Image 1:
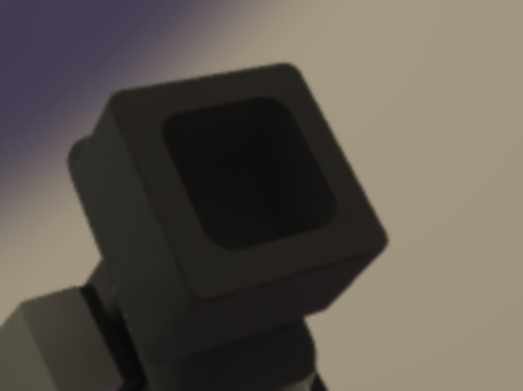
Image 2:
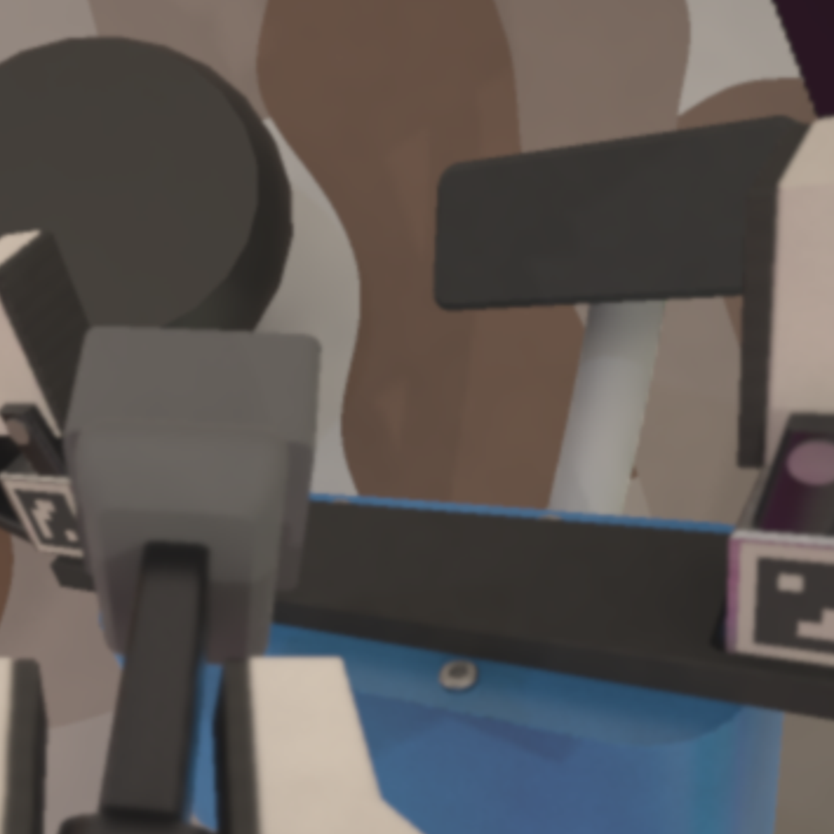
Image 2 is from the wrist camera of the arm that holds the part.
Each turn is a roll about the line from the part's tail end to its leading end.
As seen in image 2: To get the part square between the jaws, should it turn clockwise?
yes

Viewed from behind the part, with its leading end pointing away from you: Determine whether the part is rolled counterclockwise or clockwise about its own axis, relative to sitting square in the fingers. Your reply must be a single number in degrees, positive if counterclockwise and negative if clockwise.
4

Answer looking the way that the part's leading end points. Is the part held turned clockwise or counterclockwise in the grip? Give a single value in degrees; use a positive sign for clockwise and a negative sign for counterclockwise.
-4

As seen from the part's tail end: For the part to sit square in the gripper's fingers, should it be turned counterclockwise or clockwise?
clockwise
